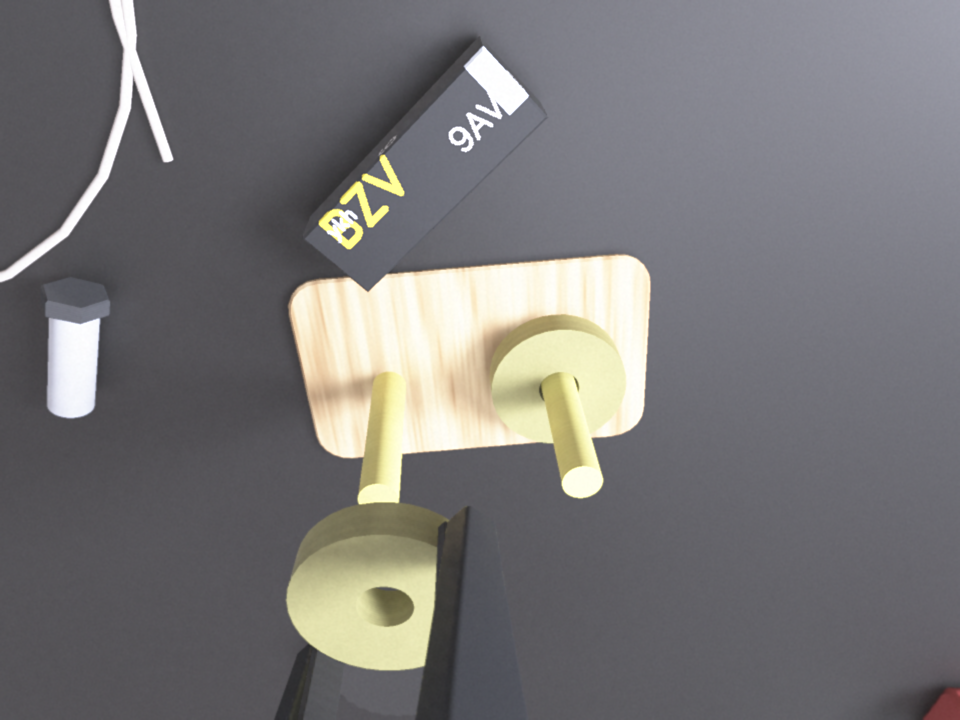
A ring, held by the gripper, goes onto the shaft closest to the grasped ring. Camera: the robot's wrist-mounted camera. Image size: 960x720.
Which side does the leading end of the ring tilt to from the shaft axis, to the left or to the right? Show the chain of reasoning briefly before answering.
Leading end at (389, 571)
10 mm back along its center line: (384, 609)
If it were straight, that would be at (386, 609)
The difference has a component of 2.1 px to the left
At about 5.07 px/mm, that's 2.1 / 5.07 = 0.4 mm
Its back end leans asin(0.4 / 10) = 2° that way, so its leading end points to the right
Answer: right

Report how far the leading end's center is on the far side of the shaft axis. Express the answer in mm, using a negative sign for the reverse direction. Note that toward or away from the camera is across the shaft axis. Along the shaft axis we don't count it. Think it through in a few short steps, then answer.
Leading end at (389, 571), shaft at (378, 499)
Gap along the axis ≈ 25.2 mm
Pushed straight on, it lands at (395, 490)
Its miss has a component of 9.9 px nearer to the camera
Scale that way ≈ 3.17 px/mm
Offset = 9.9 / 3.17 = 3.1 mm
Answer: -3.1

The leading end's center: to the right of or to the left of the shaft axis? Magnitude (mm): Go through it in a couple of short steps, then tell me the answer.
Leading end at (389, 571), shaft at (378, 499)
Gap along the axis ≈ 25.2 mm
Pushed straight on, it lands at (395, 490)
Its miss has a component of 16.0 px to the right
Scale that way ≈ 4.21 px/mm
Offset = 16.0 / 4.21 = 3.8 mm
Answer: 3.8 mm right

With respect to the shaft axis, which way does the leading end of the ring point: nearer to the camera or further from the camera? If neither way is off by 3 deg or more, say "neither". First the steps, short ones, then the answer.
If it were straight, the ring would be seen about 47° from end-on
It's seen about 47° from end-on
Its back end leans 47 - 47 = 0°
Answer: neither
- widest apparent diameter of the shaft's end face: 40 px
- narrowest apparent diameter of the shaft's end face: 30 px
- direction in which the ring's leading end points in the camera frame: [-0.01, -0.51, 0.86]
